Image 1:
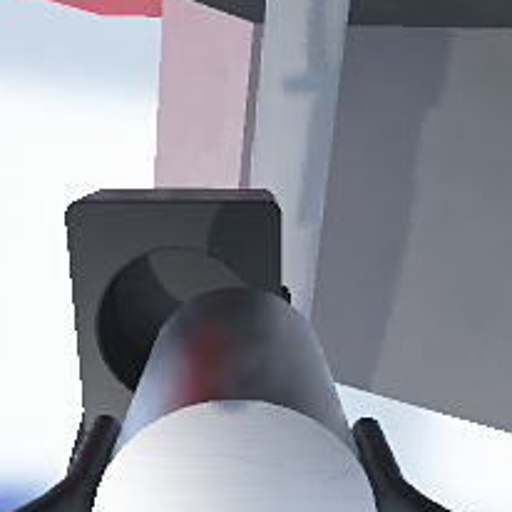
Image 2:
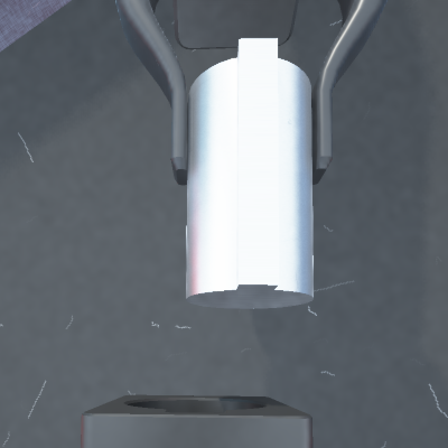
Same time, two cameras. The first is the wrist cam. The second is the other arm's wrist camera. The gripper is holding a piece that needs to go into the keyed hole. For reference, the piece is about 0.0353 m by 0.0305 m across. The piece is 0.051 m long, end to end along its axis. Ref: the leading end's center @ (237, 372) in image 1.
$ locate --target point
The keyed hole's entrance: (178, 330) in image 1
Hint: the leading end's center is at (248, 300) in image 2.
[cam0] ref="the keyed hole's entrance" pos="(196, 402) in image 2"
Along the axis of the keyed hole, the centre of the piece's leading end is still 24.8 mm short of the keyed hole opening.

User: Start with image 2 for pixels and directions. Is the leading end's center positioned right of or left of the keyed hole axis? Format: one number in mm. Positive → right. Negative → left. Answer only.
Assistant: 12.3
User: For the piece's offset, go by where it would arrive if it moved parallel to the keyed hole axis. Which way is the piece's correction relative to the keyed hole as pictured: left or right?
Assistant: Left
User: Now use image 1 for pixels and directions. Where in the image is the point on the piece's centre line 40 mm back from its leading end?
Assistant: (236, 481)
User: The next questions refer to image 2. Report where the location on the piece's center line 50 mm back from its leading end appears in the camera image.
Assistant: (248, 103)
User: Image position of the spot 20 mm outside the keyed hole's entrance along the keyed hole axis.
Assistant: (197, 319)
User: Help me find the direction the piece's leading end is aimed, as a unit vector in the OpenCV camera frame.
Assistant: [-0.01, 1.00, -0.08]
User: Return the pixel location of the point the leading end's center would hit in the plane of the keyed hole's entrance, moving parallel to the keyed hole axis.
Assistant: (248, 403)
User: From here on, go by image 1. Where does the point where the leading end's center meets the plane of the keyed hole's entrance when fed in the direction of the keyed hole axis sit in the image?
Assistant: (238, 332)
